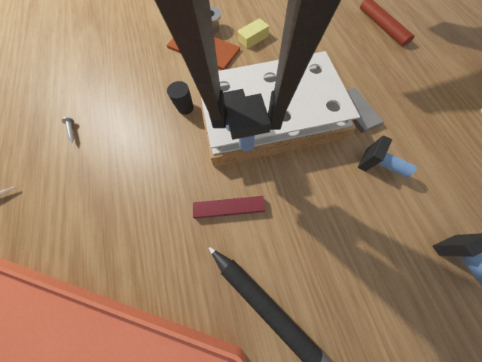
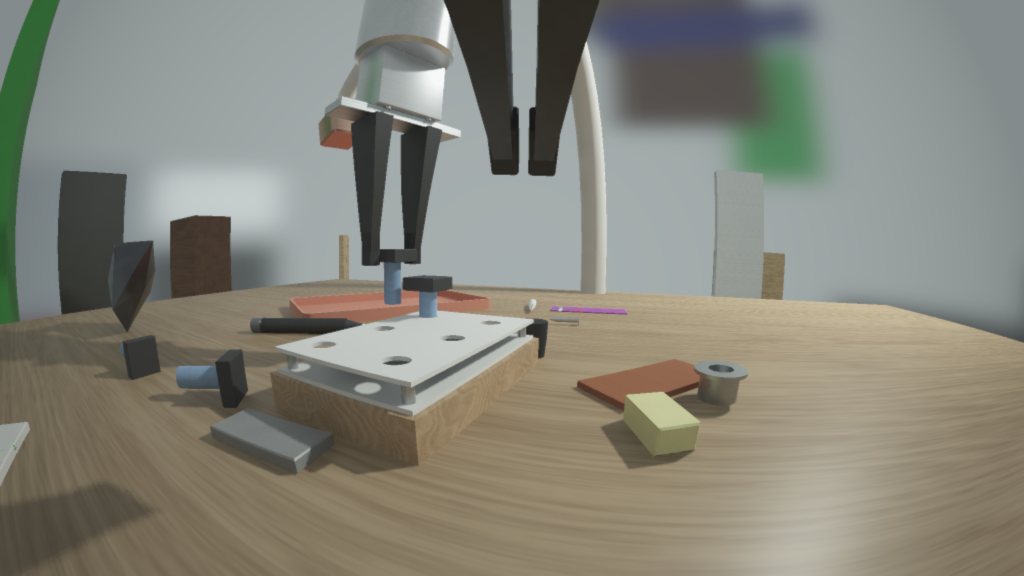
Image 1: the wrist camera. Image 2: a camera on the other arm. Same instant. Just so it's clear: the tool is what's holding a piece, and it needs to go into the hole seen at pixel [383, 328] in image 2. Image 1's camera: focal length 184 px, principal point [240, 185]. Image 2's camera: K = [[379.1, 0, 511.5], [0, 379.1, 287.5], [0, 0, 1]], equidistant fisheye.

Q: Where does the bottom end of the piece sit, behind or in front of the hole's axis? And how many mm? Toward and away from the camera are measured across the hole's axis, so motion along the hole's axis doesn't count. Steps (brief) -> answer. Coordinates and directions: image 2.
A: Image 2: bottom at [392, 303], hole at [383, 328]
Image 1: bottom at [246, 144], hole at [283, 115]
Let g be the gap along the axis, d the offset away from image 2's camera, and s the offset to the right in image 2
s ≈ 6.0 mm
In image 2 it looks 15.9 mm out along the axis: 0.98 g + 0.2 d = 15.9
In image 1 it looks -25.3 mm out along the axis: 0.65 g - 0.71 d + 0.26 s = -25.3
Solving: g = 7.2 mm, d = 44.4 mm
=> behind, 44.4 mm
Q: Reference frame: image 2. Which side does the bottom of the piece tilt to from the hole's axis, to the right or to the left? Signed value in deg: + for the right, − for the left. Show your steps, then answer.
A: Bottom at [392, 303]
30 mm back along its center line: [392, 257]
If it were straight, that would be at [392, 257]
The difference has a component of 0.0 px to the right
At about 1.53 px/mm, that's 0.0 / 1.53 = 0.0 mm
Its top leans asin(0.0 / 30) = 0° that way
=> 0
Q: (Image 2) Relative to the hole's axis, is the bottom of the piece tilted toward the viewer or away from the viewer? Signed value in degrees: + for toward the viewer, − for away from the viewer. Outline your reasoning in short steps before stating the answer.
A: If it were straight, the piece would be seen about 82° from end-on
It's seen about 82° from end-on
Its top leans 82 - 82 = 0°
=> 0
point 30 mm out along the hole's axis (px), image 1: [292, 85]
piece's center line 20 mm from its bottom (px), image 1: [246, 128]
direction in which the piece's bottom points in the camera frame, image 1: [0.03, 0.32, 0.95]
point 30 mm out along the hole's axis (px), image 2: [382, 272]
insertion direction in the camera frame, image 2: [-0.02, 0.99, 0.10]
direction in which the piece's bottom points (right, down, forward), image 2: [-0.02, 0.99, 0.10]
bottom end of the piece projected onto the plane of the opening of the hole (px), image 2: [393, 314]
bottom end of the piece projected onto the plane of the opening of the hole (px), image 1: [246, 149]
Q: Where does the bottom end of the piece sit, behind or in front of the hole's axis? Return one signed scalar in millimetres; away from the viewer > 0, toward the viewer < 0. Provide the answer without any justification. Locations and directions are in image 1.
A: -36.9
